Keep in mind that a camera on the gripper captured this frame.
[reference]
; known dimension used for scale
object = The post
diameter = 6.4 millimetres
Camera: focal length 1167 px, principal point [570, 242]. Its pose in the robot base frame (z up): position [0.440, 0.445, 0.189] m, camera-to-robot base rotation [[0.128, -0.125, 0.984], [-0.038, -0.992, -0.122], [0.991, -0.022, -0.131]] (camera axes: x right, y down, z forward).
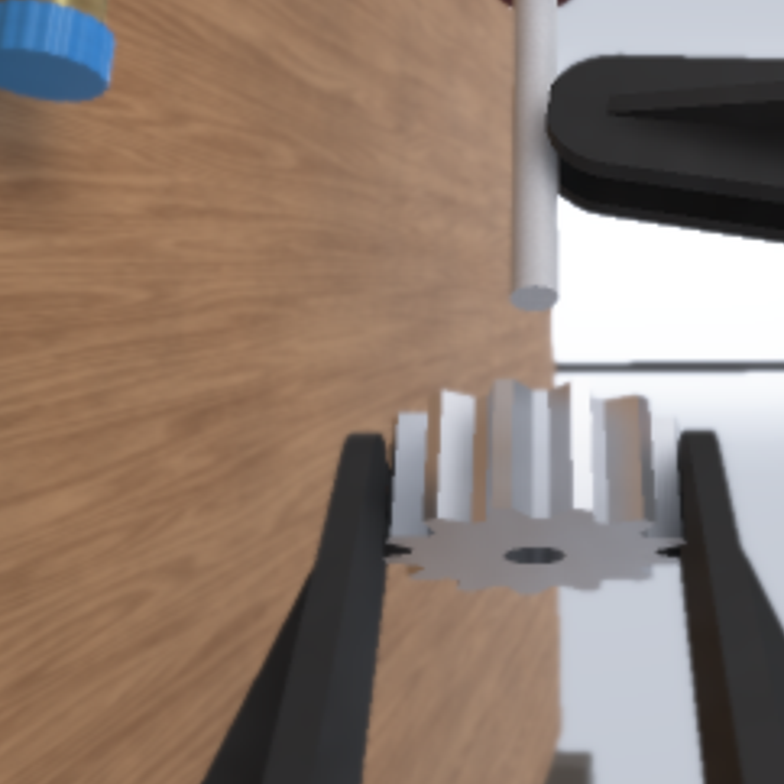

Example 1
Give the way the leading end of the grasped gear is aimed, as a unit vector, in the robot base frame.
[0.61, 0.79, -0.06]

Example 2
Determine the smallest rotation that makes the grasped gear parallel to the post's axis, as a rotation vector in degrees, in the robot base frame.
[0, 0, -2]

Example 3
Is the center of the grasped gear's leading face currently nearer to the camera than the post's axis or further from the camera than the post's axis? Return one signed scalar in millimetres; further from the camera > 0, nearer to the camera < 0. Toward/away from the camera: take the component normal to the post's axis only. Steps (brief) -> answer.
Leading end at [534, 437], post at [535, 298]
Gap along the axis ≈ 19.4 mm
Pushed straight on, it lands at [534, 293]
Its miss has a component of 5.1 px nearer to the camera
Scale that way ≈ 4.03 px/mm
Offset = 5.1 / 4.03 = 1.3 mm
Answer: -1.3

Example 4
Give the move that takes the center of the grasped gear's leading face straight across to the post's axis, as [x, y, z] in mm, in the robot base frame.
[1.0, -0.8, -0.1]

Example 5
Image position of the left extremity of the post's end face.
[509, 298]

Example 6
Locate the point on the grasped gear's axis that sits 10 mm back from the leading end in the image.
[534, 522]

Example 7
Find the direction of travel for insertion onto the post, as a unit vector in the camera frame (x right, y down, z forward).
[-0.02, -0.84, 0.54]

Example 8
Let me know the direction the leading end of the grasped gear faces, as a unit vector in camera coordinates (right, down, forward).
[-0.02, -0.86, 0.51]
